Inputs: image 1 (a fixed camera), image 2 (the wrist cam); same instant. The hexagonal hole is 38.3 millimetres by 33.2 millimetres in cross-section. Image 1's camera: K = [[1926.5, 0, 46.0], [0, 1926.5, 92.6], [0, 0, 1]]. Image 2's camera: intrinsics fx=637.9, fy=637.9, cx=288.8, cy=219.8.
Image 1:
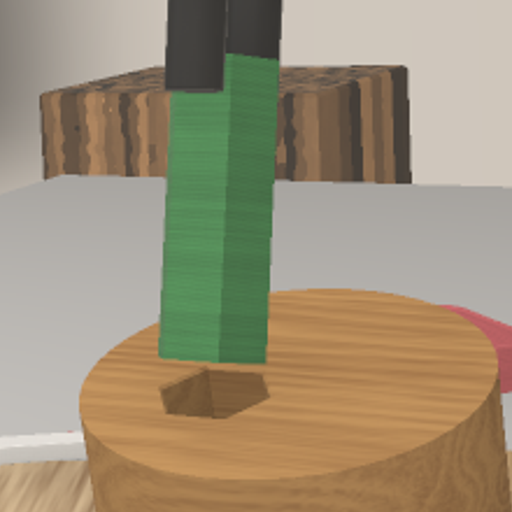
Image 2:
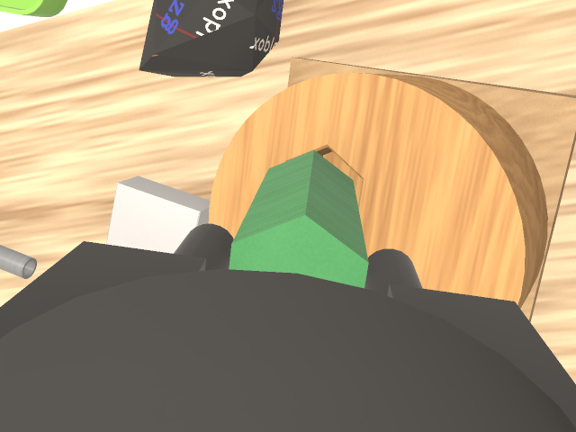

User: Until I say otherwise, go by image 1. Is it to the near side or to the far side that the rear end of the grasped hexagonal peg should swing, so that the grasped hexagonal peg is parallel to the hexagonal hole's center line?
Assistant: Near side
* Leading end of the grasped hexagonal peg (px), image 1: (211, 360)
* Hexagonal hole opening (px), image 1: (215, 391)
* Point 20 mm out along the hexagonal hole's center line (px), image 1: (207, 335)
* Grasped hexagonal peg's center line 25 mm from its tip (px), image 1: (214, 283)
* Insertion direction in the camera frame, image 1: [0.15, 0.95, 0.29]
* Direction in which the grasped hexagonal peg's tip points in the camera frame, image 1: [-0.05, 0.99, -0.10]
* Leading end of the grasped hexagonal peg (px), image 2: (307, 198)
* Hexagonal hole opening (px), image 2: (320, 193)
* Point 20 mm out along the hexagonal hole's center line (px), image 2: (296, 201)
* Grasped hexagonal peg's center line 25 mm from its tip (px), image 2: (305, 214)
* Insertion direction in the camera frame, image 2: [0.48, -0.18, 0.86]
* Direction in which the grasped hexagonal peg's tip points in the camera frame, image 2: [0.06, -0.26, 0.96]
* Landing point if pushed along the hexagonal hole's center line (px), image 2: (320, 194)
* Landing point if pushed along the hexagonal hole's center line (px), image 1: (215, 391)
